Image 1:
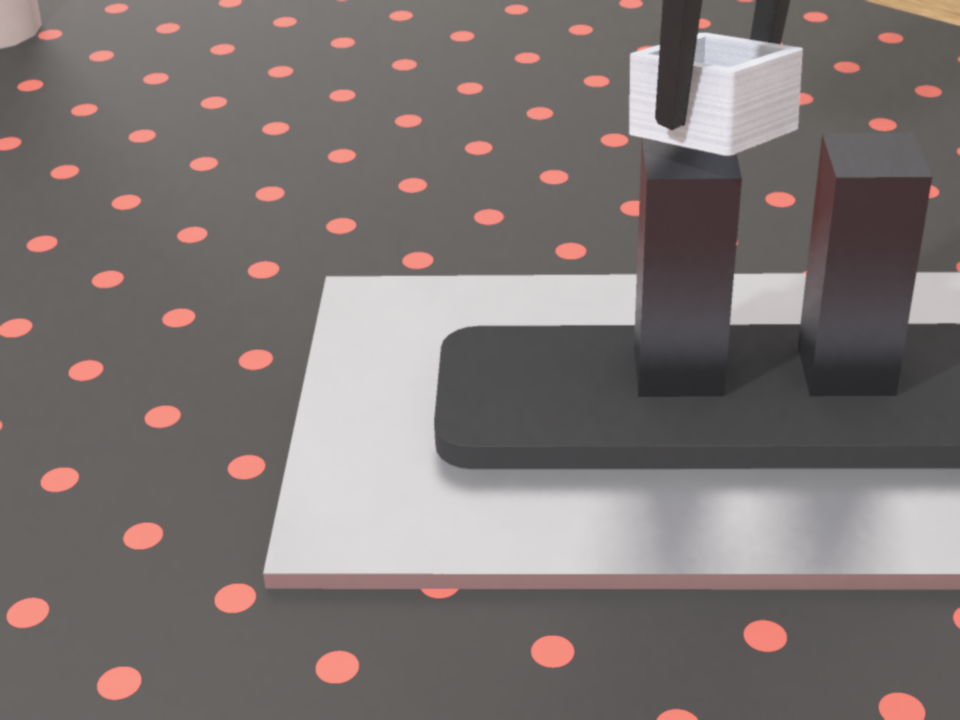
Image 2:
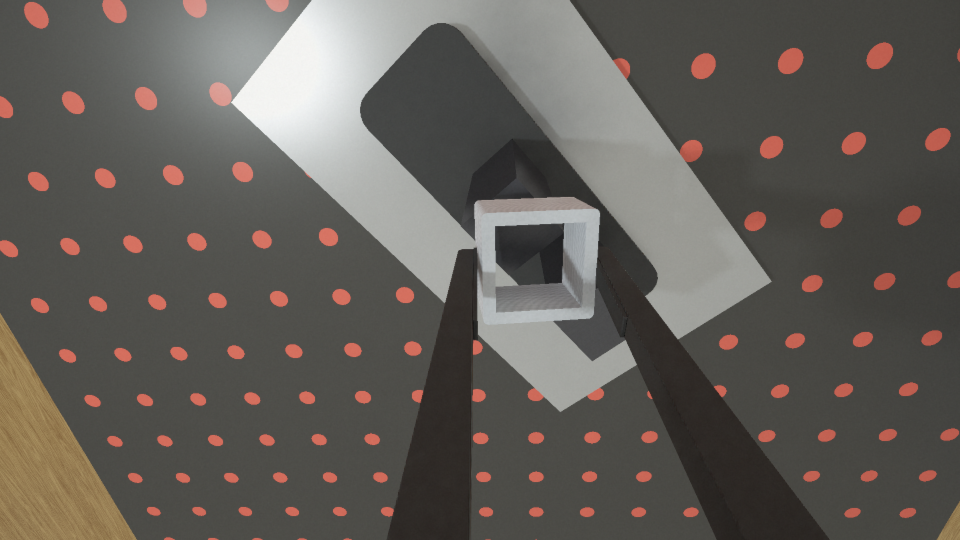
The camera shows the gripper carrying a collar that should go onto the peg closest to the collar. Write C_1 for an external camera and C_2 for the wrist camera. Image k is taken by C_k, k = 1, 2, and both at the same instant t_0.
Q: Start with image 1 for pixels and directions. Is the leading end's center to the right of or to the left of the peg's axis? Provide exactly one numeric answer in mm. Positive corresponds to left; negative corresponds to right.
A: -5.3
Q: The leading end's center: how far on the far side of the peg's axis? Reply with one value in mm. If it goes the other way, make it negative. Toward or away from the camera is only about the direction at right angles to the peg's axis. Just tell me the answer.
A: 1.0
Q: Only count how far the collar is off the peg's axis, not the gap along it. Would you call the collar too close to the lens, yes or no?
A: No
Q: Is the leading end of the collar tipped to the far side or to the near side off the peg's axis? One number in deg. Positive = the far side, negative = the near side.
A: -11
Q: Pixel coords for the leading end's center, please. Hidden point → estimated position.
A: (713, 131)
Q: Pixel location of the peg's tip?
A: (690, 156)
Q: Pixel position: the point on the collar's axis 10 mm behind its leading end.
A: (715, 92)
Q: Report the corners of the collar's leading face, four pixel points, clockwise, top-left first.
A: (626, 134), (699, 109), (800, 129), (728, 157)
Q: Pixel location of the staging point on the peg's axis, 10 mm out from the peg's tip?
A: (692, 120)
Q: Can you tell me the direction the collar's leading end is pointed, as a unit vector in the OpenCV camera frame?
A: [0.03, 0.91, 0.41]
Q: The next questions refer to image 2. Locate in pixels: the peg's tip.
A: (512, 229)
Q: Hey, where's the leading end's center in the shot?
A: (525, 248)
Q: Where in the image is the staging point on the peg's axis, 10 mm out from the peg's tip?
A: (513, 241)
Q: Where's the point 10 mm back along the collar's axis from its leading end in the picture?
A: (532, 257)
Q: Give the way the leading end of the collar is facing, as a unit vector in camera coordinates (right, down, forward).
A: [-0.10, -0.31, 0.95]
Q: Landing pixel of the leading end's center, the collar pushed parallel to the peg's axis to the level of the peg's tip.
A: (524, 240)
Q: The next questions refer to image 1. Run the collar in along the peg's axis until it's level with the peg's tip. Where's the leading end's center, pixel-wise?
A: (712, 155)
